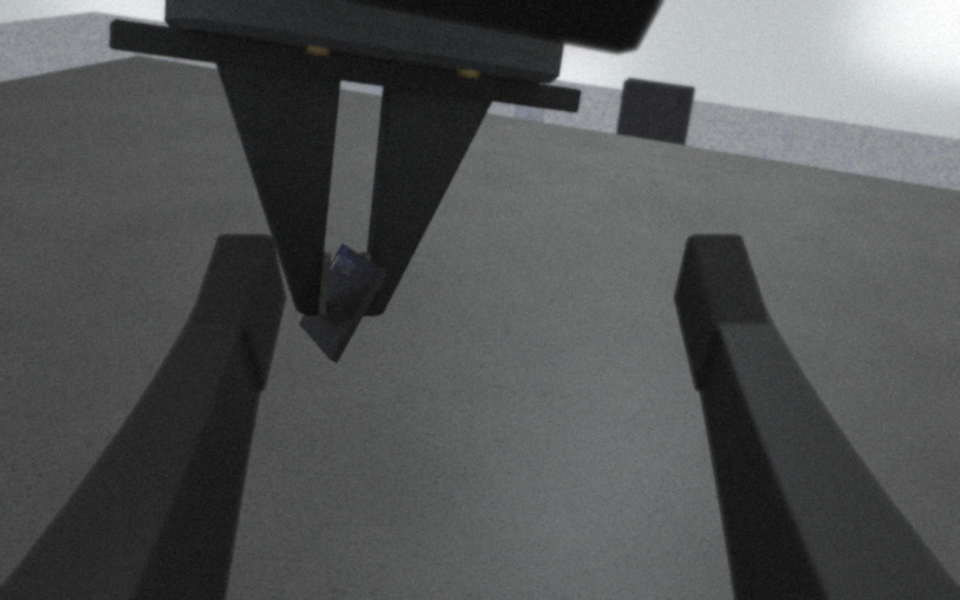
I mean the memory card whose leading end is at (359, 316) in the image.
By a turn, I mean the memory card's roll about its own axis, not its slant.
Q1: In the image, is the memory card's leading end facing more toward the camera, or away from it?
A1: toward
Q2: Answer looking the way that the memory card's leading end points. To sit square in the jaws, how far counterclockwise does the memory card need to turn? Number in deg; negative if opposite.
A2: -25
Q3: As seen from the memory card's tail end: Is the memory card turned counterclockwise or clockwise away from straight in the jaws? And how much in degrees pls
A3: counterclockwise, 25 degrees
